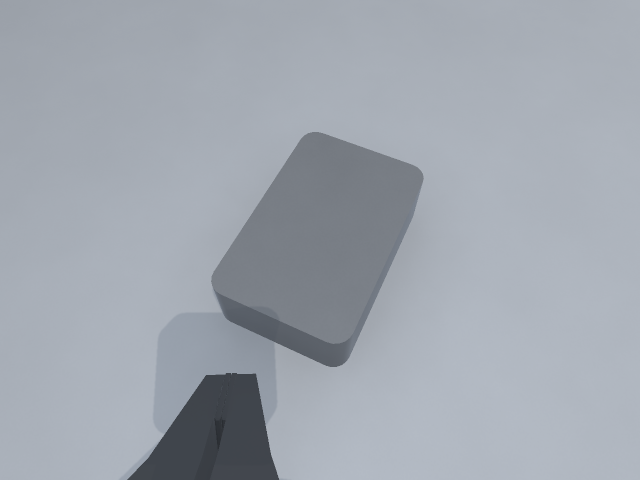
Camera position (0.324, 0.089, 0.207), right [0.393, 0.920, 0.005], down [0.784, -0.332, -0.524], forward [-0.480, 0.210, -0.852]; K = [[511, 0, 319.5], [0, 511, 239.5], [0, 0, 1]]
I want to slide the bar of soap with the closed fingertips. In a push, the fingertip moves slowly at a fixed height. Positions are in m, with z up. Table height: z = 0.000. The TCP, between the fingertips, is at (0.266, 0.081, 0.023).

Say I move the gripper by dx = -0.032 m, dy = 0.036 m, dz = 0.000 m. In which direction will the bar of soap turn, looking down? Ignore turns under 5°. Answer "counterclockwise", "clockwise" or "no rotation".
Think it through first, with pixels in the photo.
The push goes from (233, 391) to (293, 281).
In the photo, it goes mostly up.
The center of mass is at (323, 241). Projected to the push's height, it's at (324, 230).
The push's line passes through the center of mass.
Pushing up, through the center of mass, slides it with almost no turn.
Answer: no rotation
